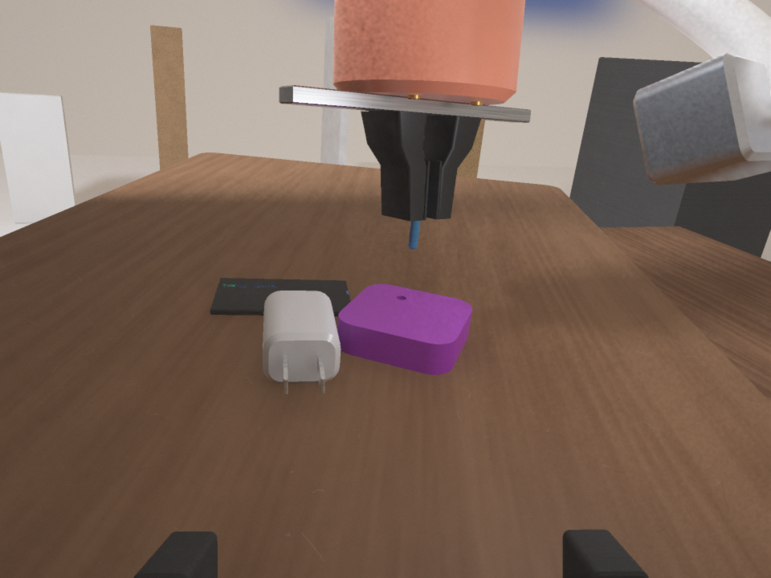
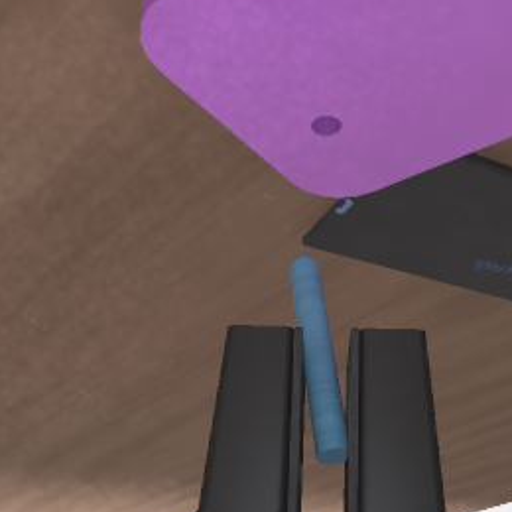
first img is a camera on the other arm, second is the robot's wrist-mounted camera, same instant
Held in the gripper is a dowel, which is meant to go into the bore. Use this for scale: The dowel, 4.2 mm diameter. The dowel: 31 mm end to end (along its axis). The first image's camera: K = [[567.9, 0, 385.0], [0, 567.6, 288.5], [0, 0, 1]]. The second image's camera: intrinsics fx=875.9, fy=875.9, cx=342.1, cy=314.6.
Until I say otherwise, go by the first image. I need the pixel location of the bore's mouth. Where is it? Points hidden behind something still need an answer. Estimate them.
(401, 297)
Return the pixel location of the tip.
(412, 248)
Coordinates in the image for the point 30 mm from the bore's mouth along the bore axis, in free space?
(407, 236)
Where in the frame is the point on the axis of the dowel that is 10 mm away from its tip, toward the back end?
(414, 229)
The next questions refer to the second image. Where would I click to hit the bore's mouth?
(326, 126)
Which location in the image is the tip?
(302, 259)
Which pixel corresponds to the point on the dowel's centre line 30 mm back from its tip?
(332, 447)
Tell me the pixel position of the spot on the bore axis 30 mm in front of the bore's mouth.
(332, 296)
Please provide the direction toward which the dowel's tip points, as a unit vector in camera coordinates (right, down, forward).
[-0.15, -0.80, 0.58]
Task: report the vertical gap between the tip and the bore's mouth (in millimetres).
23.6 mm
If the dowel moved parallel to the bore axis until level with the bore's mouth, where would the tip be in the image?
(300, 128)
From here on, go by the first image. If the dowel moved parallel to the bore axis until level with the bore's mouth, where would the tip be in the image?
(407, 295)
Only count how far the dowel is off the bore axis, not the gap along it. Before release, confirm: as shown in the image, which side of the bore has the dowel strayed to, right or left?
Right
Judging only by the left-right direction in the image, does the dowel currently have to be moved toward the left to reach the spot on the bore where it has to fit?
Yes
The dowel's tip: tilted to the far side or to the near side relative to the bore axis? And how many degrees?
Far side, 10°
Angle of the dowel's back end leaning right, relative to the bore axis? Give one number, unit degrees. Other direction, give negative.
+1
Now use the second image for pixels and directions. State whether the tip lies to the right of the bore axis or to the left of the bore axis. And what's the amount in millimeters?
Left, 4.0 mm
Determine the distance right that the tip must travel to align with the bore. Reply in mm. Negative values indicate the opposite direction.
+4.0
